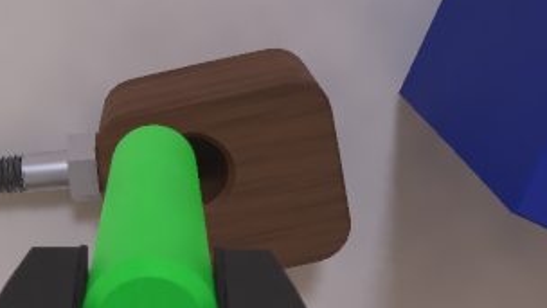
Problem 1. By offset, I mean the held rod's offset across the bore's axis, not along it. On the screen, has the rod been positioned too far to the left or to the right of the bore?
It has been positioned too far to the left.
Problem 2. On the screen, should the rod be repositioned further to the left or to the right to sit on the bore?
It should be repositioned further to the right.
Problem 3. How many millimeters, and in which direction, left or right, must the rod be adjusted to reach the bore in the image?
7.5 mm, right
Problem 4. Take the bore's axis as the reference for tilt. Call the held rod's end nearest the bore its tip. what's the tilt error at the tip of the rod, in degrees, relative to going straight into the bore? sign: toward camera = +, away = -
-4°
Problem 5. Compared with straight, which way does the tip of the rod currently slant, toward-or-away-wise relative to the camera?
Away from the camera
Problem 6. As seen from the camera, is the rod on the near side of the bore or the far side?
near
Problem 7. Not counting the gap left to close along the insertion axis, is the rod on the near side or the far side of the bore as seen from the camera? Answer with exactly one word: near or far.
near
